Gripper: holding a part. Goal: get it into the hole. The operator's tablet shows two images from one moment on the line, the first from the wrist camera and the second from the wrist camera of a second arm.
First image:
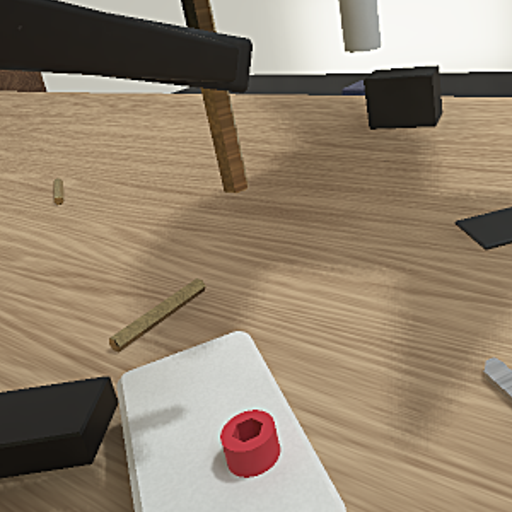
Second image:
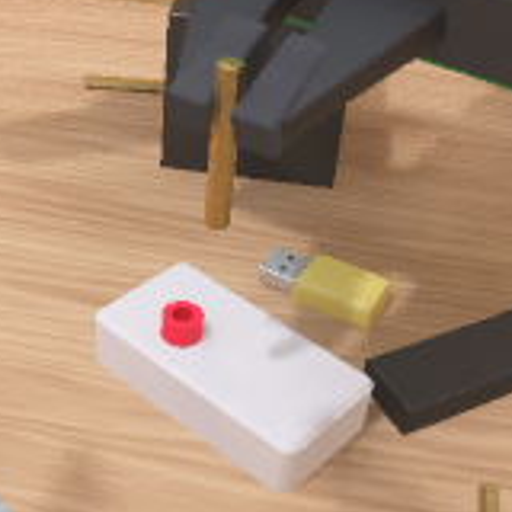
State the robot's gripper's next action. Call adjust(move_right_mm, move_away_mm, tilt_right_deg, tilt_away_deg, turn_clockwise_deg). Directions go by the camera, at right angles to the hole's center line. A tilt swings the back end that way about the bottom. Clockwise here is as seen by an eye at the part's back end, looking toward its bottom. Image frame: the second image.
adjust(-5.7, 18.9, 0, 0, 11)

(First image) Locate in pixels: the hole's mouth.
[247, 429]

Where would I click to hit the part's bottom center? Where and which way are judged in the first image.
[236, 189]

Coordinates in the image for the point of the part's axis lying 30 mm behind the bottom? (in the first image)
[202, 31]

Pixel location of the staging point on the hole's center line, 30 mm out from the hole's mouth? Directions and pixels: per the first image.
[213, 292]

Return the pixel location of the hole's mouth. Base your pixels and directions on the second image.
[182, 314]

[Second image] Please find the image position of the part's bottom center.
[216, 224]

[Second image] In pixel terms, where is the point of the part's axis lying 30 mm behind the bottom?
[228, 92]

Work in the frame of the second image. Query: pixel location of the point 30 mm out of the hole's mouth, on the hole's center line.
[190, 212]

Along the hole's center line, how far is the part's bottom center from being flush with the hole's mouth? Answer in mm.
40.8 mm

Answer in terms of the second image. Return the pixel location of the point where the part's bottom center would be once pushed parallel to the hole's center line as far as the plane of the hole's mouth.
[202, 371]

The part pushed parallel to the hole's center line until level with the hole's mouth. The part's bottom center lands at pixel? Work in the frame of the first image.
[274, 360]

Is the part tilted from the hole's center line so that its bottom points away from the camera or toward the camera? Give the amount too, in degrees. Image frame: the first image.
0.0 degrees
